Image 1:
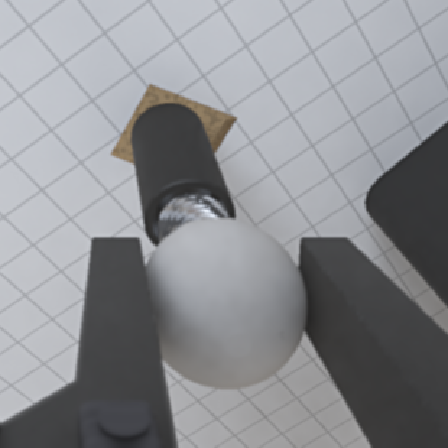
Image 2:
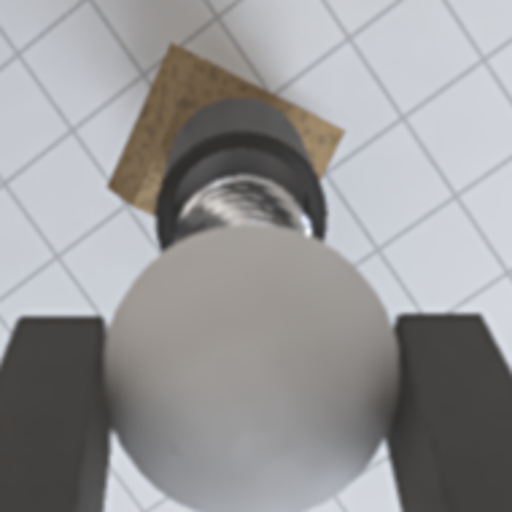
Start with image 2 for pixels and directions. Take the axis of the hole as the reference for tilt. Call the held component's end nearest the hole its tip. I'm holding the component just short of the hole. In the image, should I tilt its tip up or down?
Down
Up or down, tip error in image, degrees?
Up 12°
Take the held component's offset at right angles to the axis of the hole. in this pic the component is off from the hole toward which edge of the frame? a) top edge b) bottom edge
b
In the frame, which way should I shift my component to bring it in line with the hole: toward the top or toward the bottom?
top
